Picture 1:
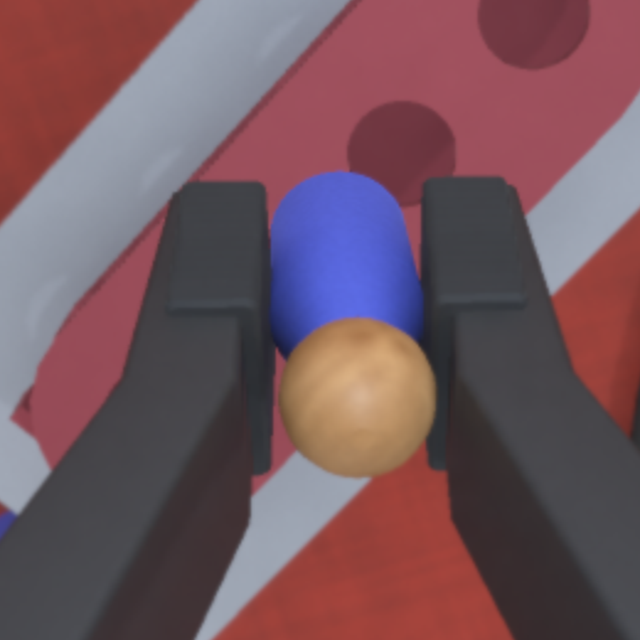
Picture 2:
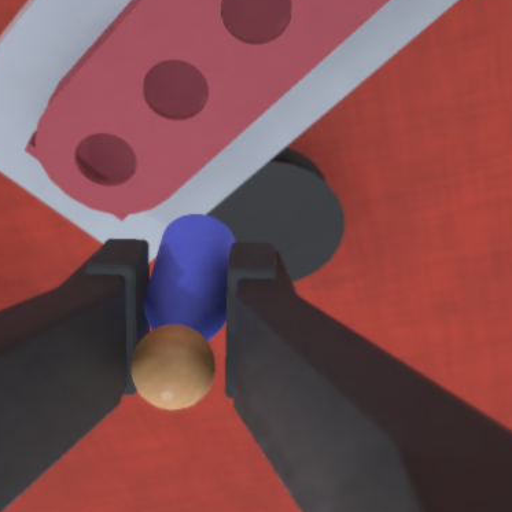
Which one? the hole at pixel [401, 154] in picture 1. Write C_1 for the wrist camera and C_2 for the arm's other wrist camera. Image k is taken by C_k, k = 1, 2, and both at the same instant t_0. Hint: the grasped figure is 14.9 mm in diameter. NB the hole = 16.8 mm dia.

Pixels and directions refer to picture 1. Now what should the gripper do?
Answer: Swing the grasped figure's tail end 3 degrees left and 5 degrees up in the image, pivoting on its leading end. Shift the grasped figure 9.8 mm right and 5.2 mm down in the image. Then push it straight in.
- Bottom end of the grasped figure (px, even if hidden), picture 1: (338, 233)
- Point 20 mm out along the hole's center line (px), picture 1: (408, 190)
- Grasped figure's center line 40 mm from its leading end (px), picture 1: (360, 424)
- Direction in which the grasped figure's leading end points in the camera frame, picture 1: [-0.06, -0.33, 0.94]
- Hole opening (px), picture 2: (175, 90)
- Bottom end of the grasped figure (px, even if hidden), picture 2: (198, 244)
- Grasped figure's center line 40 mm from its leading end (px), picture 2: (169, 386)
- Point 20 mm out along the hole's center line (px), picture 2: (167, 130)
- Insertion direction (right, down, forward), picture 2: [0.03, -0.63, 0.78]
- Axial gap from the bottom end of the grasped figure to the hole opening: 55.9 mm
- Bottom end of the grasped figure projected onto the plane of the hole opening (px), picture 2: (213, 110)
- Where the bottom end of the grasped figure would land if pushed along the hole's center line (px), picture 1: (337, 121)
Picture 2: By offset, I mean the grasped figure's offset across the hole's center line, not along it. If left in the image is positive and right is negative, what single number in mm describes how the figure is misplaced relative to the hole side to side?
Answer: -10.4 mm
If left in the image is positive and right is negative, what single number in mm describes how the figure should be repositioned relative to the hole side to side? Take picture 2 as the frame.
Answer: +10.4 mm
